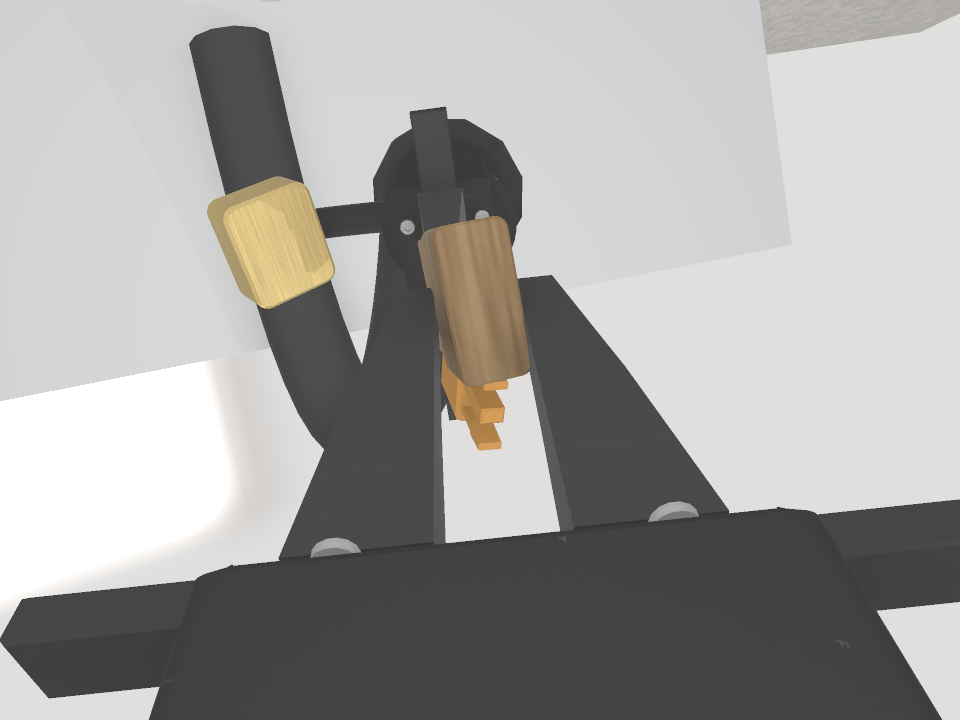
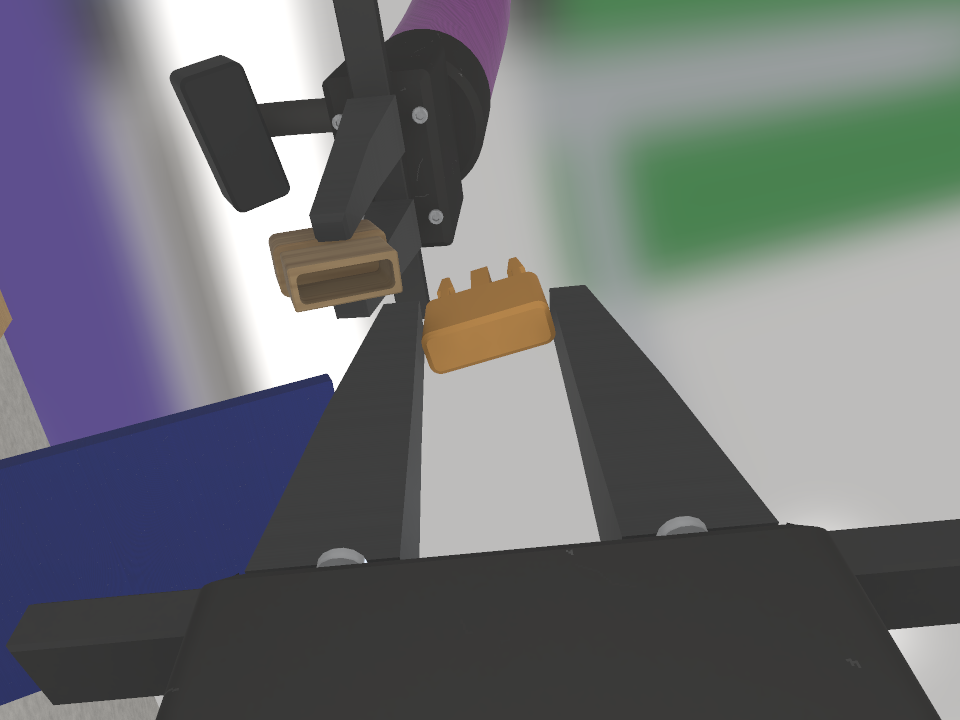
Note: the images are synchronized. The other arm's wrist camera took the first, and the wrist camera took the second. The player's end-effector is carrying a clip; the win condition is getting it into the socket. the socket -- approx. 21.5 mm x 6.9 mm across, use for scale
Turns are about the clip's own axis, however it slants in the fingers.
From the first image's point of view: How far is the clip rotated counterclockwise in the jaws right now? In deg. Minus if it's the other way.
-12

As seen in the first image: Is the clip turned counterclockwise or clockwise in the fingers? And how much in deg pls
Clockwise, 12 degrees

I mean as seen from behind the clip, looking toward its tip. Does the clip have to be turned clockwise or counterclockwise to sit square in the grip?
Clockwise

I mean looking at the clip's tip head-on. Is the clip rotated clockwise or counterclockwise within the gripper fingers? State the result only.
Clockwise
